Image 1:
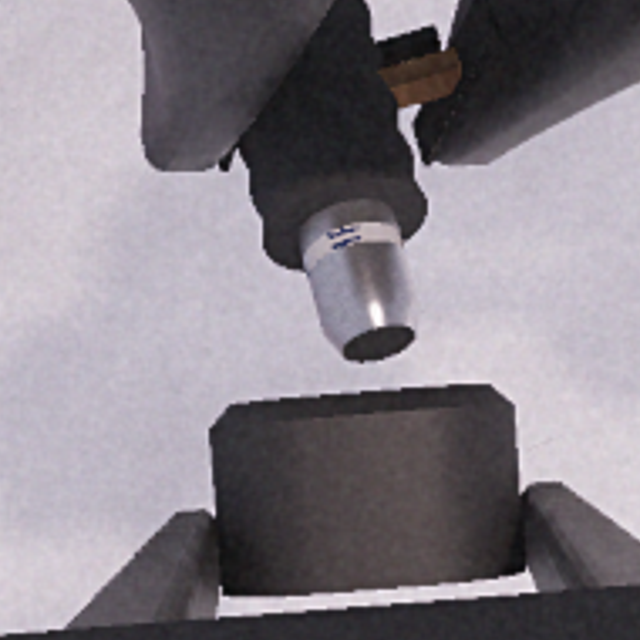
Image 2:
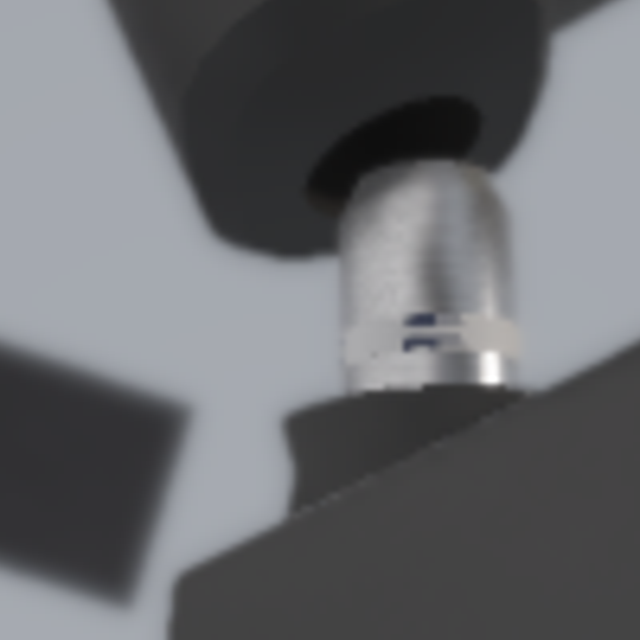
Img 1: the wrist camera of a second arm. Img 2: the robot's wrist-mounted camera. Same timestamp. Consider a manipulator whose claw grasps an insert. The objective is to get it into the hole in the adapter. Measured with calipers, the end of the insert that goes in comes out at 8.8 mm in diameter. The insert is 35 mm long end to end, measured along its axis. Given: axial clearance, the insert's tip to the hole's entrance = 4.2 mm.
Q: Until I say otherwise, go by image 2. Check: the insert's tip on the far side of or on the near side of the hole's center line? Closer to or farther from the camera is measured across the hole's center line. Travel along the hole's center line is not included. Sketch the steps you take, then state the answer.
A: Image 2: tip at (424, 183), hole at (393, 158)
Image 1: tip at (378, 344), hole at (328, 397)
Let g be the gap along the axis, d the offset away from image 2's camera, and s the offset to the right in image 2
s ≈ 0.8 mm
In image 2 it looks 1.7 mm out along the axis: 0.89 g + 0.45 d = 1.7
In image 1 it looks 4.6 mm across the axis (right is positive): -0.98 d + 0.18 s = 4.6
Solving: g = 4.2 mm, d = -4.5 mm
Final answer: near side

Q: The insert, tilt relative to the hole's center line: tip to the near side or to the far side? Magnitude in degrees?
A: near side, 6 deg

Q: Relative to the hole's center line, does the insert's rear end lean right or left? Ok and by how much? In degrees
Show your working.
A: Tip at (424, 183)
10 mm back along its center line: (431, 384)
If it were straight, that would be at (507, 357)
The difference has a component of 81.2 px left
At about 20.89 px/mm, that's 81.2 / 20.89 = 3.9 mm
Its rear end leans asin(3.9 / 10) = 23° that way, so its tip points right
Final answer: left, 23 deg

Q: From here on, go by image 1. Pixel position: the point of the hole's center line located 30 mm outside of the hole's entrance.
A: (300, 44)

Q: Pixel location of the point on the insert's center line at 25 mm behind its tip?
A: (310, 101)

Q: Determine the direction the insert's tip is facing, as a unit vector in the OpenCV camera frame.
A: [0.24, 0.92, -0.32]

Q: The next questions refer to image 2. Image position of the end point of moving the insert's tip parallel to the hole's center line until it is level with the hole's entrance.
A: (390, 112)

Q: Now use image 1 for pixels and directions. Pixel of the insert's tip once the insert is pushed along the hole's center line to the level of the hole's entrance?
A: (382, 393)
